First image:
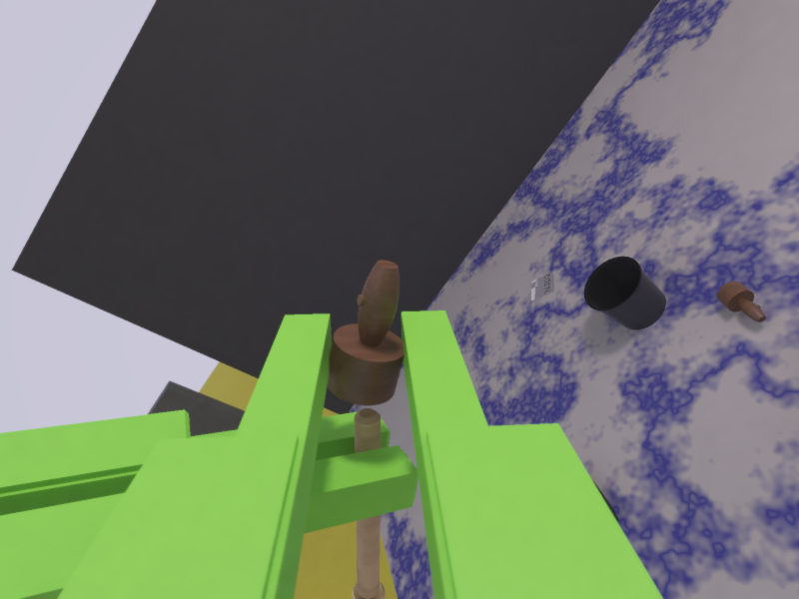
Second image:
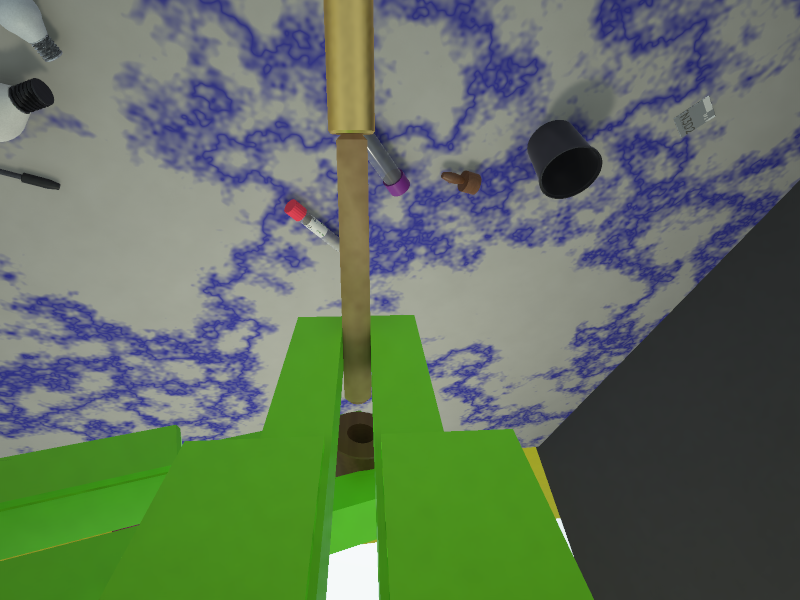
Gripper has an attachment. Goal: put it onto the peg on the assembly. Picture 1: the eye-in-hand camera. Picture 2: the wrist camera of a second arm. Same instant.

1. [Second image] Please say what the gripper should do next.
Tilt the attachment's rear end 7 deg to the right and 10 deg toward the viewer, pivoting on its leading end. Move the attachment 0.7 mm to the left and 1.7 mm away from the viewer. Then slide it straight on.
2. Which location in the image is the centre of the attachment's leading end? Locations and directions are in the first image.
(360, 384)
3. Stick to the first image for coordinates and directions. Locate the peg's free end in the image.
(367, 413)
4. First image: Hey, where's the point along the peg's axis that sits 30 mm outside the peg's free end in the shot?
(366, 308)
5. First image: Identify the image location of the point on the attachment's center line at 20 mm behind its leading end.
(375, 316)
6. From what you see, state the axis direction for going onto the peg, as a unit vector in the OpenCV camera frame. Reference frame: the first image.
[-0.02, 0.94, 0.35]
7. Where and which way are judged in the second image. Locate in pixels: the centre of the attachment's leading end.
(361, 433)
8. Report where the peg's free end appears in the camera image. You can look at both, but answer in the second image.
(358, 400)
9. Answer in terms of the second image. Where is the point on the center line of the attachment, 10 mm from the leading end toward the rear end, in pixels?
(357, 462)
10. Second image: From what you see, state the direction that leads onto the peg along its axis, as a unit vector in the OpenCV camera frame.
[0.00, -0.96, -0.27]
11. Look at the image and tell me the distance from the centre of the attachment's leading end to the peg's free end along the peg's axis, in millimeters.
8.8
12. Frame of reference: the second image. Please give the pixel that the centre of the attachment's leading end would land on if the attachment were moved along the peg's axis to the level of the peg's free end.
(360, 403)
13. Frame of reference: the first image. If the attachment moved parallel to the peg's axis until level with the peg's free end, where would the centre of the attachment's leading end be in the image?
(360, 412)
